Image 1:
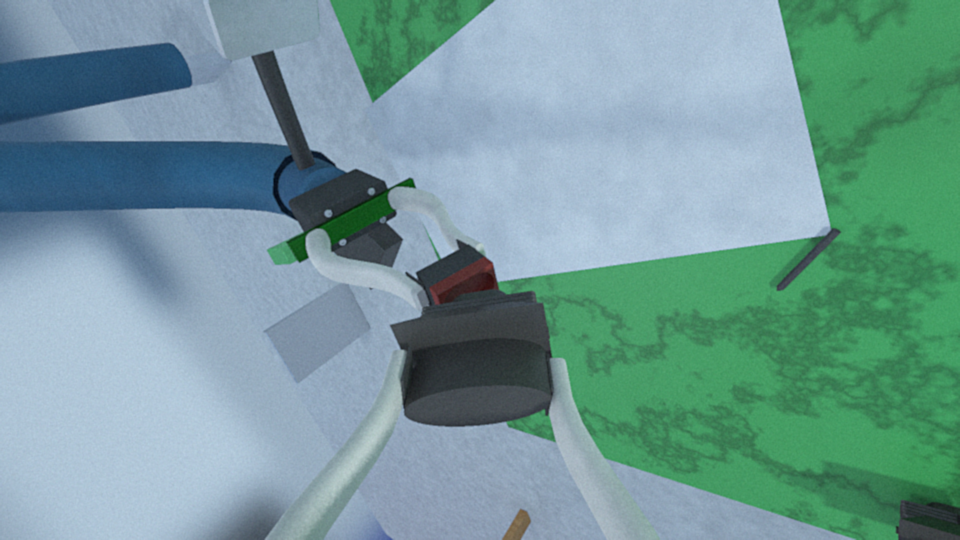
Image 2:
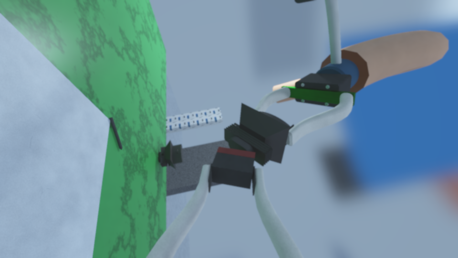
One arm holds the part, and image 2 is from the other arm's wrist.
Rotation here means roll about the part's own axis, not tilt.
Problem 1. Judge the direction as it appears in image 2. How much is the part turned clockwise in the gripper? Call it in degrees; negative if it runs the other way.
14

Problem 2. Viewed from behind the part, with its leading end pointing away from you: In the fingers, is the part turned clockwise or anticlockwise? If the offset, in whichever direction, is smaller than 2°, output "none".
Anticlockwise

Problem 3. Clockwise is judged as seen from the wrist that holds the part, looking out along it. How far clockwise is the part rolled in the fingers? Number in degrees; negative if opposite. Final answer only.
-14
